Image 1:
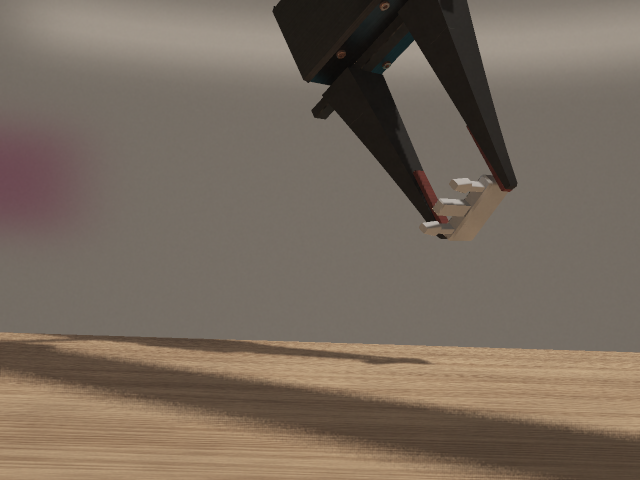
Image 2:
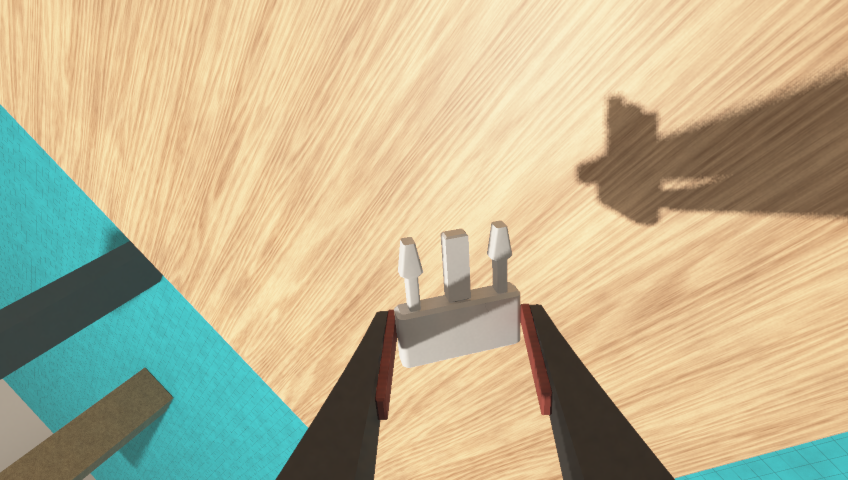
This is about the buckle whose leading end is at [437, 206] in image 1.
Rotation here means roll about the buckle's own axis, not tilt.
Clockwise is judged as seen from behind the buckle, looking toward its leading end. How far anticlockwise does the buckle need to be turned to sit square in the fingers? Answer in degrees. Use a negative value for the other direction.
17
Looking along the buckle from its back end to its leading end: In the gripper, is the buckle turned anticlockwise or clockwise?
clockwise
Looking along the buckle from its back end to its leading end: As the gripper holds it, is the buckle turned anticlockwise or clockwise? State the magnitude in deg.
17° clockwise
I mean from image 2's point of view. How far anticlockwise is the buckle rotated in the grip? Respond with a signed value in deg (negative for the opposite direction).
17
